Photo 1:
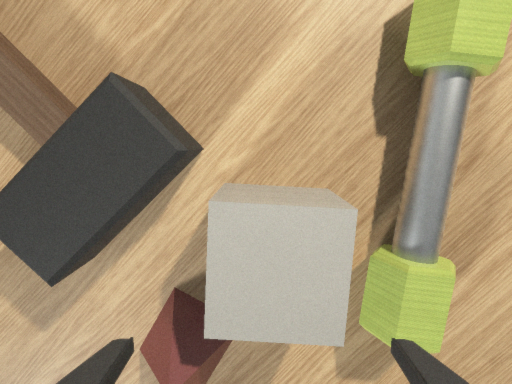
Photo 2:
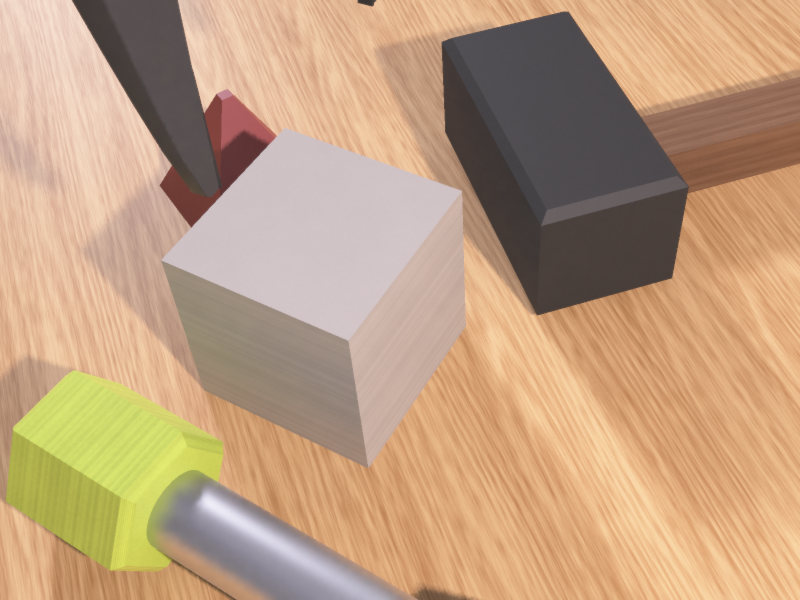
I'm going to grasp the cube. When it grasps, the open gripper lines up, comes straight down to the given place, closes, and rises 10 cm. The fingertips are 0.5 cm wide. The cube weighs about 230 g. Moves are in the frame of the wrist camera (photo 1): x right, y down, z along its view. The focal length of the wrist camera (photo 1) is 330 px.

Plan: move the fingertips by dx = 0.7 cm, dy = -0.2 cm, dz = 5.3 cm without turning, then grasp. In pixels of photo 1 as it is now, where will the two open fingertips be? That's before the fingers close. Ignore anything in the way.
[191, 288] and [360, 289]

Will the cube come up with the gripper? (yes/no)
yes
